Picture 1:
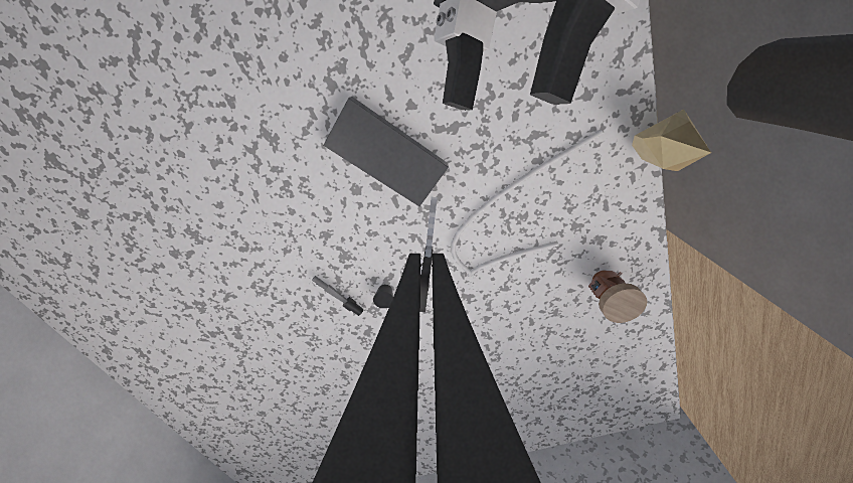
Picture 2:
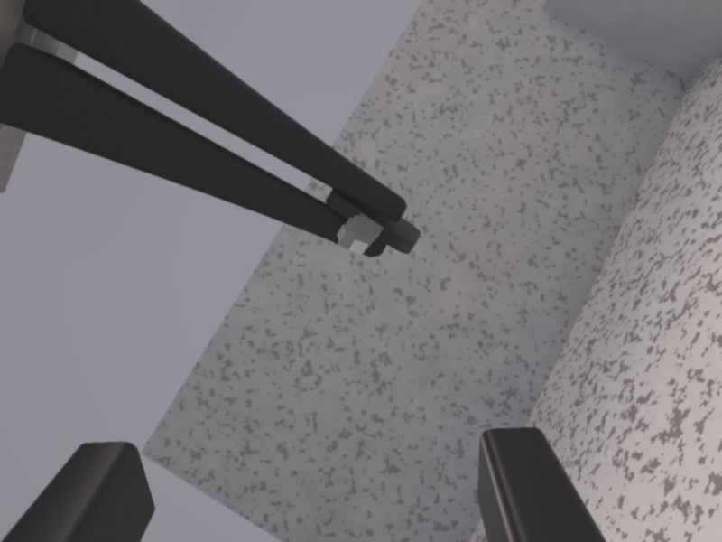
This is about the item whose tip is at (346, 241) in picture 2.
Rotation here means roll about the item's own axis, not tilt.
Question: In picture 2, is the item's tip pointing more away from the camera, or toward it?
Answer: Toward
